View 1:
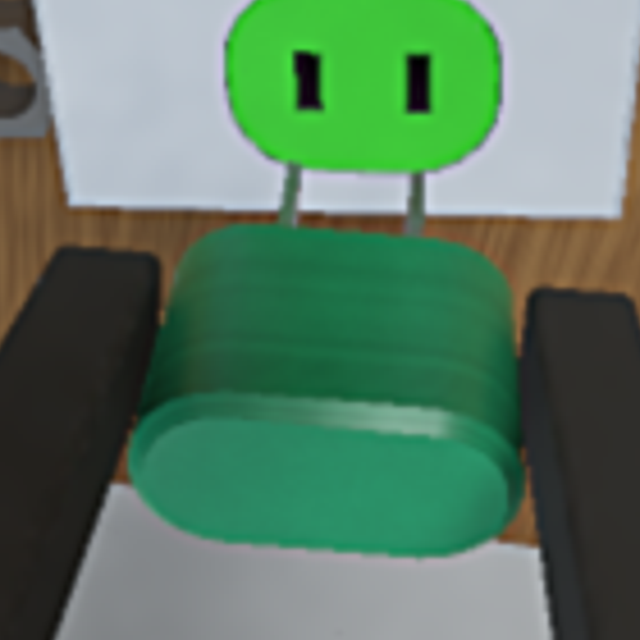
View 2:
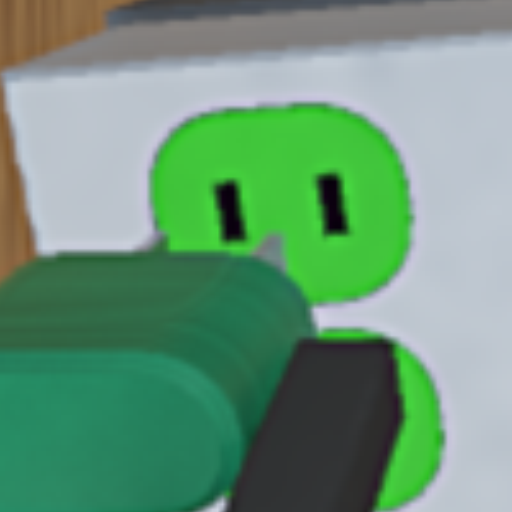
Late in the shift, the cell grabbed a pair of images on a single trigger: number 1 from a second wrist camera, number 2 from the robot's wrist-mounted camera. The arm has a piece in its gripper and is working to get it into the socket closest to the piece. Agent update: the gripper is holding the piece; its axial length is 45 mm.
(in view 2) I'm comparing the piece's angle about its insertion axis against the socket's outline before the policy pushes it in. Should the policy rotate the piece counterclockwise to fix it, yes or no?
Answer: Yes.
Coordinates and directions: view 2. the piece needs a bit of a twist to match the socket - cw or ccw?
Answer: ccw
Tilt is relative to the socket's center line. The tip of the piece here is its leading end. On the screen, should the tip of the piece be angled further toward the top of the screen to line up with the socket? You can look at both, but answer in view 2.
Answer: No
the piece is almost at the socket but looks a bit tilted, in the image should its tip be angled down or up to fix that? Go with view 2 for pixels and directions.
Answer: its tip should be angled down.
